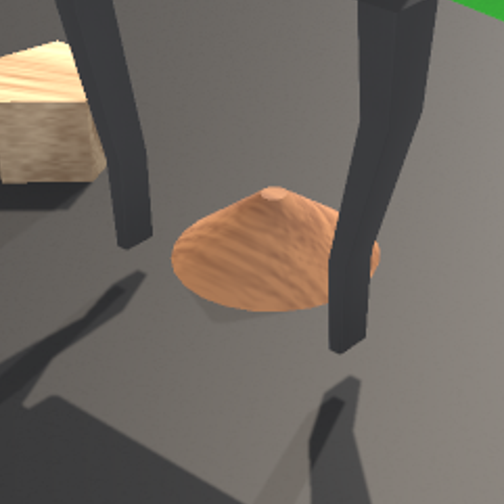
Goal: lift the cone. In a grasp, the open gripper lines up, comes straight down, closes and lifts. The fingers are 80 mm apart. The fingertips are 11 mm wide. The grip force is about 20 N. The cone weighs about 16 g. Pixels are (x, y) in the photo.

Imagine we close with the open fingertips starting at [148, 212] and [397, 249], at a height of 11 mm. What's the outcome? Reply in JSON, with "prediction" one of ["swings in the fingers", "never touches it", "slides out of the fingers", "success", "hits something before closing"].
{"prediction": "slides out of the fingers"}
